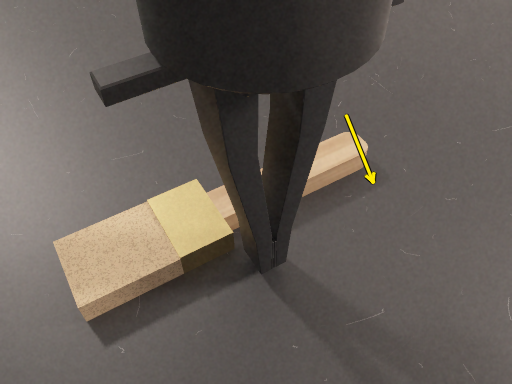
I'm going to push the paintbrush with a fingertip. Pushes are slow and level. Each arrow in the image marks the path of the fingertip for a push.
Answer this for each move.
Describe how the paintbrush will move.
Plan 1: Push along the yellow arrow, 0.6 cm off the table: It slides, and turns clockwise by about 20° (seen from above).
